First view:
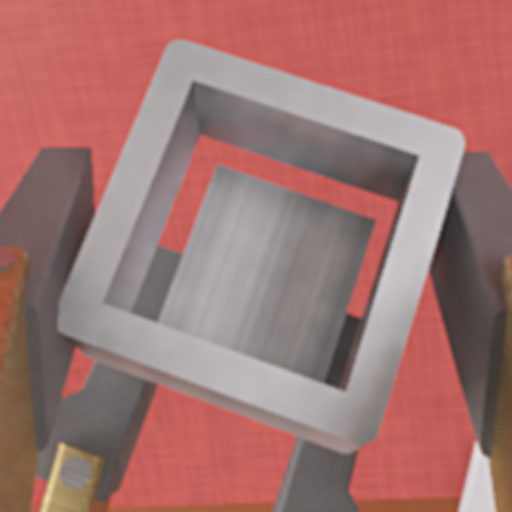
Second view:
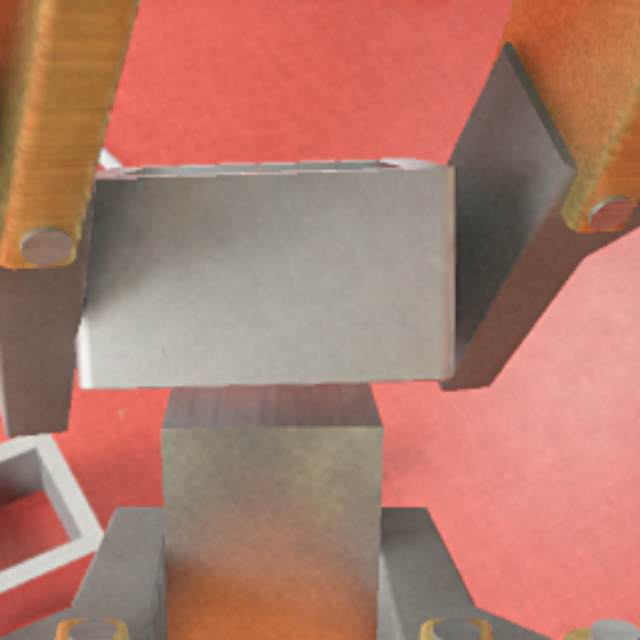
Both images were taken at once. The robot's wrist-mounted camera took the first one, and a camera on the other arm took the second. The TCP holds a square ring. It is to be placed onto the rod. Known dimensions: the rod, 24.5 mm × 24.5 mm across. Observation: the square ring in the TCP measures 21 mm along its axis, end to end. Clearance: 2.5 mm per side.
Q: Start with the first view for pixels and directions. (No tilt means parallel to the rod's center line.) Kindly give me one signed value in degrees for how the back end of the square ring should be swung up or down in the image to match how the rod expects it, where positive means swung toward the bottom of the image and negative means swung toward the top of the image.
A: +4°

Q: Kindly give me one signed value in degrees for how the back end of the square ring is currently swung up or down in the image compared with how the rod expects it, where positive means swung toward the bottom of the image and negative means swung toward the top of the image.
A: -4°

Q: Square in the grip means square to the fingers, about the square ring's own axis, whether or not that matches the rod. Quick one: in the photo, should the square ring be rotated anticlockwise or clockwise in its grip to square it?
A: It should be rotated anticlockwise in its grip.

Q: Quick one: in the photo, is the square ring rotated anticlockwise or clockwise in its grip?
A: It's rotated clockwise in its grip.

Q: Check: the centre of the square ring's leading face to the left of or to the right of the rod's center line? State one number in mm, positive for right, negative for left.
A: -0.7

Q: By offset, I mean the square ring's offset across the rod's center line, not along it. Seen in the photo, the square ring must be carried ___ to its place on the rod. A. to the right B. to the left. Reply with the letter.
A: A
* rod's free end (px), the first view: (268, 271)
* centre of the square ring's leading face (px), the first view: (263, 265)
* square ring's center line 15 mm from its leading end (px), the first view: (264, 239)
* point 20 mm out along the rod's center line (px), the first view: (270, 250)
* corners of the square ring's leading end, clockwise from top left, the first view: (181, 95), (440, 182), (356, 458), (76, 353)
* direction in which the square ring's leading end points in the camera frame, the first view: [0.01, 0.37, 0.93]
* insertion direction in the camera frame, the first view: [0.01, 0.30, 0.95]
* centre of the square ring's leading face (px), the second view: (265, 351)
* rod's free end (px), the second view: (271, 395)
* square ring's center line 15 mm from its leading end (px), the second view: (261, 222)
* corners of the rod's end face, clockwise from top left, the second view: (176, 368), (365, 367), (383, 427), (160, 427)
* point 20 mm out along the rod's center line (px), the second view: (271, 227)
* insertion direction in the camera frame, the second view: [0.01, 0.95, 0.33]
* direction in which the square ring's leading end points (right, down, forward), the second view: [0.03, 0.97, 0.26]
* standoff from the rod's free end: 5.5 mm
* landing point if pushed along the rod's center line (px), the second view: (265, 395)
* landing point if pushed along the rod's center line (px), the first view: (263, 270)
